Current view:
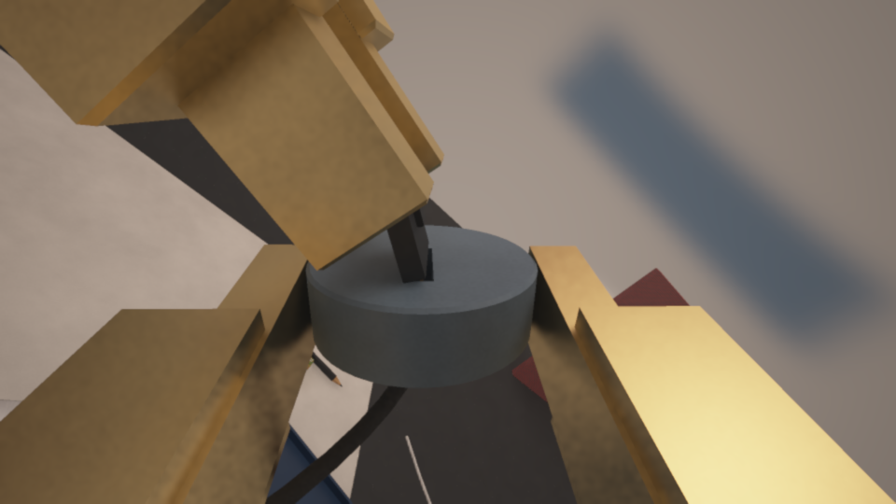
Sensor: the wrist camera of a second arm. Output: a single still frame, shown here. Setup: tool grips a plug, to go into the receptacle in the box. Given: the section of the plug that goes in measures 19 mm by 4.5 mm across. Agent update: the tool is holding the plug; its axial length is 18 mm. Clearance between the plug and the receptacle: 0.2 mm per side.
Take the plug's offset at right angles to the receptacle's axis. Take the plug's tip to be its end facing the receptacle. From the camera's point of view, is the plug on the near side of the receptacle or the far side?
The near side.

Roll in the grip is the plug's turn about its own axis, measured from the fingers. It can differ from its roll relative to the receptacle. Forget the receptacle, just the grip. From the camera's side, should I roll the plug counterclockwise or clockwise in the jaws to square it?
clockwise

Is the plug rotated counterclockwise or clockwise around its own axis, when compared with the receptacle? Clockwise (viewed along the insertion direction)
Clockwise

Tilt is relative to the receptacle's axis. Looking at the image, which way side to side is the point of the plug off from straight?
Right

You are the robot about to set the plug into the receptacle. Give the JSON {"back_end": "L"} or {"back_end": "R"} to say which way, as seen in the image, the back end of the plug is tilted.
{"back_end": "L"}

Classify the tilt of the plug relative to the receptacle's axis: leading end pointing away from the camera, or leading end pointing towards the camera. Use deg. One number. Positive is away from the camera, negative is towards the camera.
2

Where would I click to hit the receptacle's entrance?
(421, 263)

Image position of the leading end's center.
(417, 261)

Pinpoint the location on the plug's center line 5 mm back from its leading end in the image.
(411, 240)

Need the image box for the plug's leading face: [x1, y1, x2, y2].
[403, 242, 429, 284]

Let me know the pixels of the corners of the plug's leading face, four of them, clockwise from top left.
(410, 246), (429, 242), (425, 279), (403, 284)

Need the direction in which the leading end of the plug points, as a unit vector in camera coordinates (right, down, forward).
[0.22, 0.90, 0.39]

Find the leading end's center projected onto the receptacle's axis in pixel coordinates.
(421, 258)

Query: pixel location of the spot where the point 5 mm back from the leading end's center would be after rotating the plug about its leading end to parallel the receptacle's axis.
(417, 239)
